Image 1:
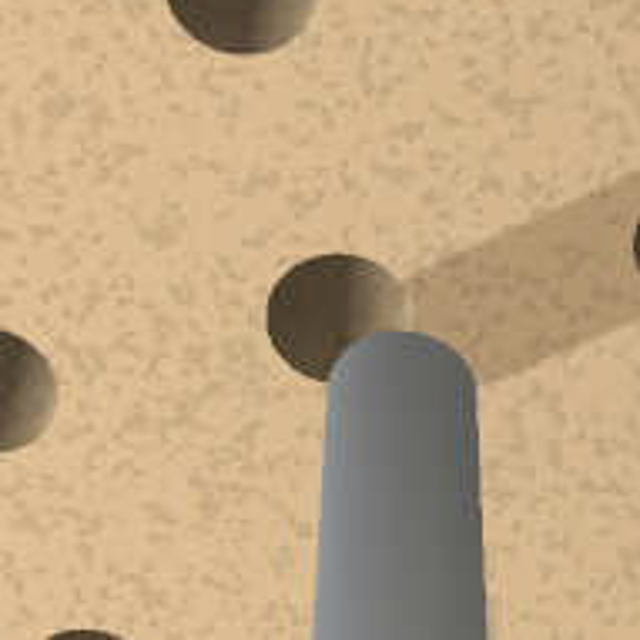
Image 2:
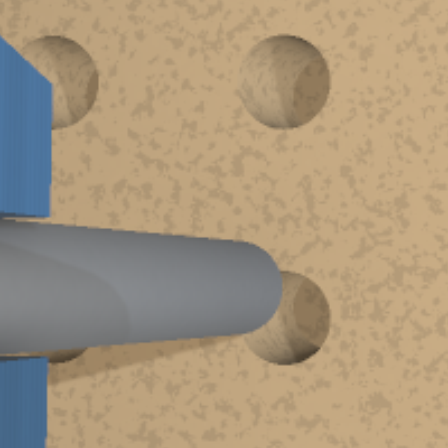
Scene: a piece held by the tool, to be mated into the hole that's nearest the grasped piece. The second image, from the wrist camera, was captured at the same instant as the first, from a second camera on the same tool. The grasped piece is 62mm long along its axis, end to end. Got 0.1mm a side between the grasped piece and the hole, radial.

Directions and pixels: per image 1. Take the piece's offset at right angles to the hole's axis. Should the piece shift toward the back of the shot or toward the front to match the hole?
Toward the front
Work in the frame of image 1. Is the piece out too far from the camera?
Yes
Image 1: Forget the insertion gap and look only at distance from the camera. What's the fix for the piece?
Move it toward the camera.
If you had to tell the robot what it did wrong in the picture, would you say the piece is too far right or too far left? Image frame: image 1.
I'd say it's too far right.
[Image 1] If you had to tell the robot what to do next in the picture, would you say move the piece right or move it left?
I'd say move it left.
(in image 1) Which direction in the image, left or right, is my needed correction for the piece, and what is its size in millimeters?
Left, 3 mm
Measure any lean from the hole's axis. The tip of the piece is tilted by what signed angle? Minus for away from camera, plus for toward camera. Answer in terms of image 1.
+3°
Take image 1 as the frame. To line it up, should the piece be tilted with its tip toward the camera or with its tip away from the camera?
Tilt it 3° with its tip away from the camera.
